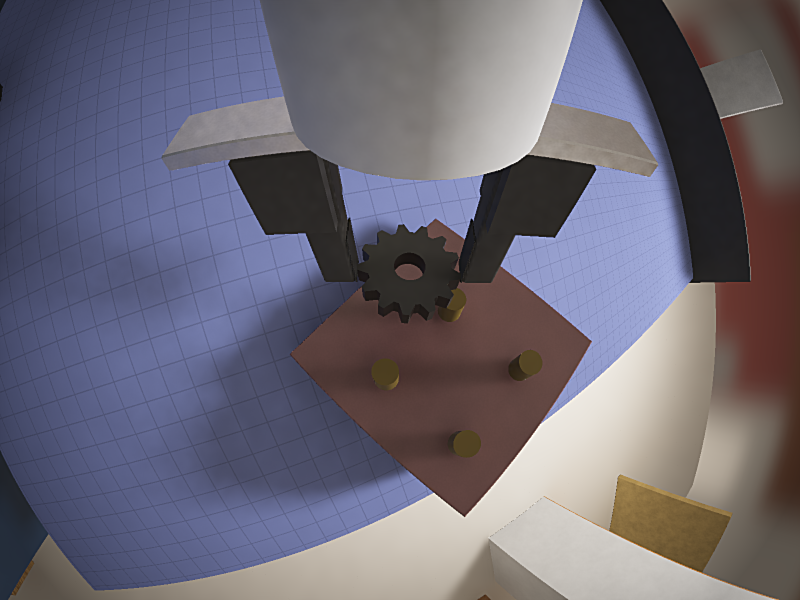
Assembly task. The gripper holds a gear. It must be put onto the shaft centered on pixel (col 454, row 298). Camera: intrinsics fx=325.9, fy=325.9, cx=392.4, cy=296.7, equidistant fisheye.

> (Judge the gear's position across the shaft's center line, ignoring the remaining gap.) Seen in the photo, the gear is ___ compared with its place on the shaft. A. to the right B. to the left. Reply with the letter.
B

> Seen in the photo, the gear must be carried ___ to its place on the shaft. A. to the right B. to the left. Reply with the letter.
A

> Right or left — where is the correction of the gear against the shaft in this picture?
Right

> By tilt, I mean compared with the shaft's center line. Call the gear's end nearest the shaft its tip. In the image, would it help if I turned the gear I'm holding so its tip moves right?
Yes

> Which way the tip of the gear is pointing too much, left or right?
It points too much to the left.
